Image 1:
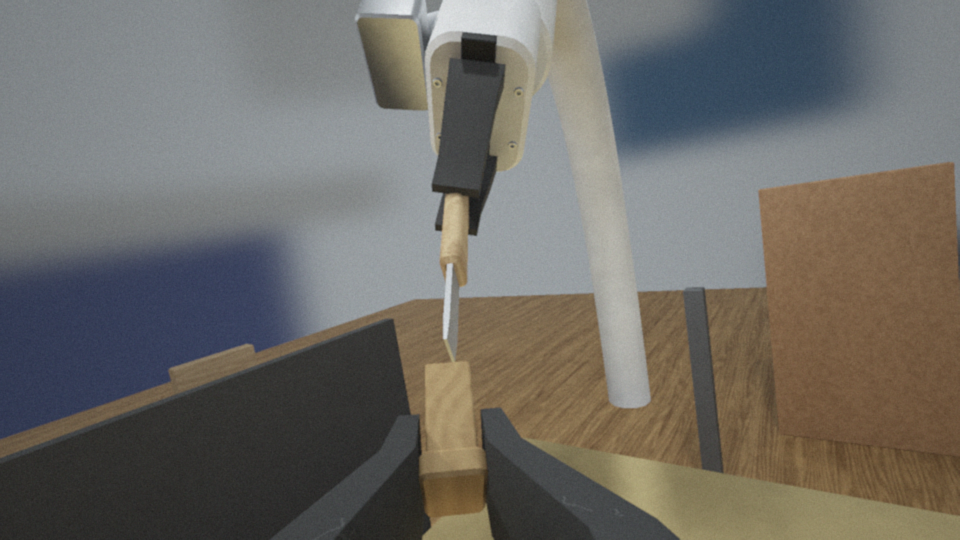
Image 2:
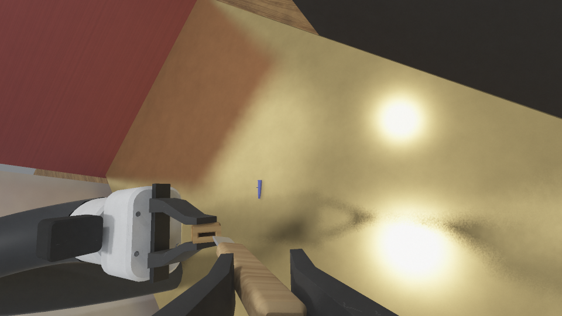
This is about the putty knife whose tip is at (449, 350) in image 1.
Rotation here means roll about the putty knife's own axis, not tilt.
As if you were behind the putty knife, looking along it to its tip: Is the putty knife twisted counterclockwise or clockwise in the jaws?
clockwise
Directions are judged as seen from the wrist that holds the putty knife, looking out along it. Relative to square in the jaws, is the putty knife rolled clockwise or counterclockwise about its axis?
clockwise
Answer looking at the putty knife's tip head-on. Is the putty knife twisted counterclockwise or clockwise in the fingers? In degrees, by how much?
12.6° counterclockwise
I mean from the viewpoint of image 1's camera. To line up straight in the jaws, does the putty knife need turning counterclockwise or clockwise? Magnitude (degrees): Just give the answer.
12.6° clockwise
